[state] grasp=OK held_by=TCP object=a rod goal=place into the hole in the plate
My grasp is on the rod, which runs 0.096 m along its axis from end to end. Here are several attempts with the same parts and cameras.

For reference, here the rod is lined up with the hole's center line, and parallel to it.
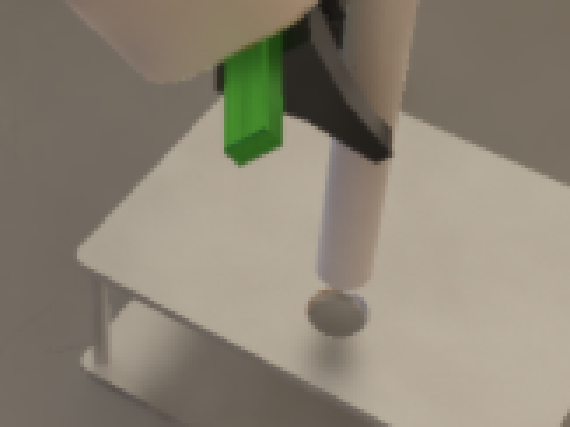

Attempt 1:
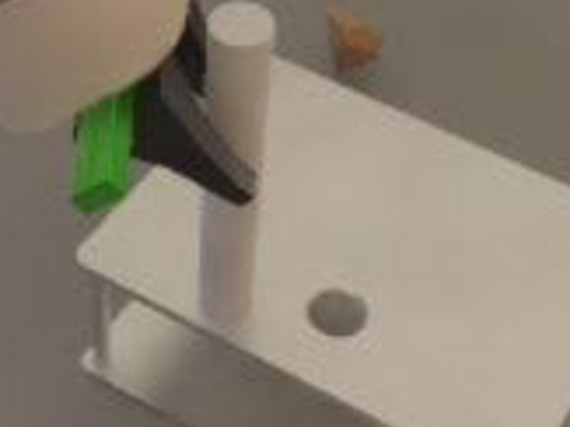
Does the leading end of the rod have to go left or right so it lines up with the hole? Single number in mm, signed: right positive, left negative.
29.7
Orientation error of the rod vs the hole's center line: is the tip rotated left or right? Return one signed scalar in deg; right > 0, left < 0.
0
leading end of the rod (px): (224, 302)
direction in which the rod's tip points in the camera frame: [-0.03, 0.68, 0.74]
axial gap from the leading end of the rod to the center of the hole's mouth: 0.1 mm

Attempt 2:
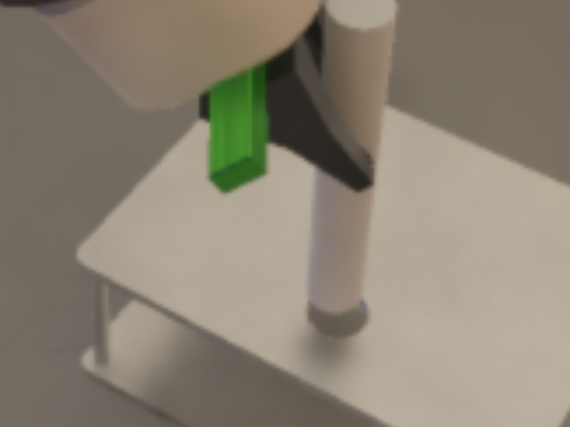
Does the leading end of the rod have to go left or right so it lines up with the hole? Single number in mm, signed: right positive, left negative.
1.7
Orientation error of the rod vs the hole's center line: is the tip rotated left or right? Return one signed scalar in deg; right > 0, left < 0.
2
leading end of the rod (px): (334, 290)
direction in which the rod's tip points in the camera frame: [0.00, 0.66, 0.75]
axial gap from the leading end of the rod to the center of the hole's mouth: 11.2 mm

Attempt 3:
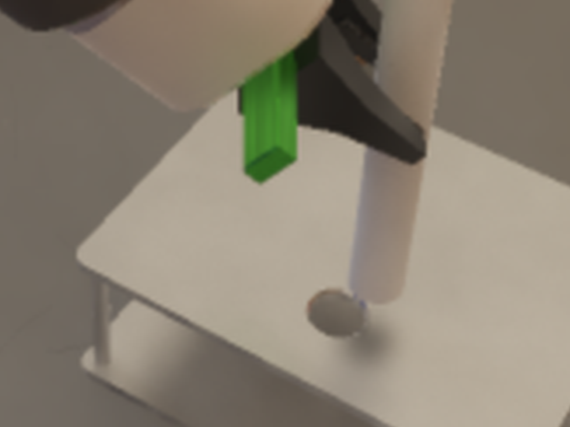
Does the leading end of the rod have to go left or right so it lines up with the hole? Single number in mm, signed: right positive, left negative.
-8.6
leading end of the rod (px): (375, 284)
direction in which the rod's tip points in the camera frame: [-0.04, 0.75, 0.66]
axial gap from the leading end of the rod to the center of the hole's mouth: 11.7 mm

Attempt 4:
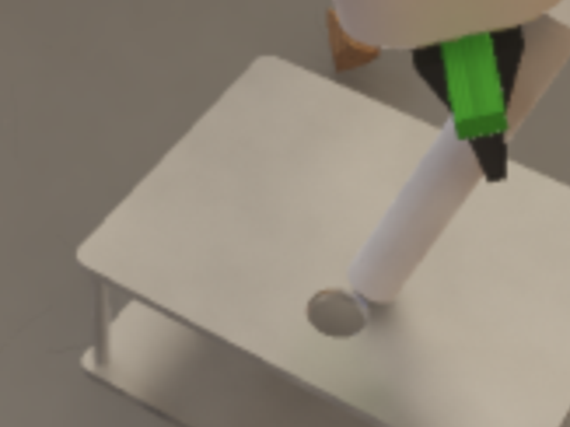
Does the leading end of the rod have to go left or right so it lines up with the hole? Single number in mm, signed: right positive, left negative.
-7.8
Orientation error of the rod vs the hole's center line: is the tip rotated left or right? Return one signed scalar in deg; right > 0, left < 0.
-20
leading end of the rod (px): (372, 281)
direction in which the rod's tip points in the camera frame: [-0.38, 0.67, 0.64]
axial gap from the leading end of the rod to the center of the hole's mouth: 5.0 mm

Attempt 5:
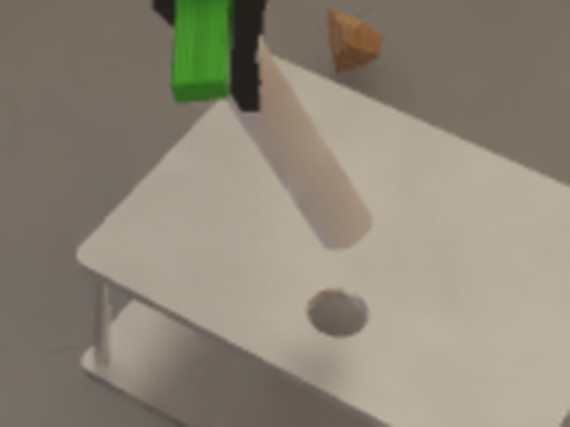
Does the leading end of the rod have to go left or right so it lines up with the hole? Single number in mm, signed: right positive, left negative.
0.8
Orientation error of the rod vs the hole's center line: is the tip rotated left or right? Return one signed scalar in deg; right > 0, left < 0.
32
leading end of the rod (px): (346, 228)
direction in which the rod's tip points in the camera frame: [0.49, 0.68, 0.54]
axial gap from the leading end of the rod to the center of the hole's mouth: 29.3 mm
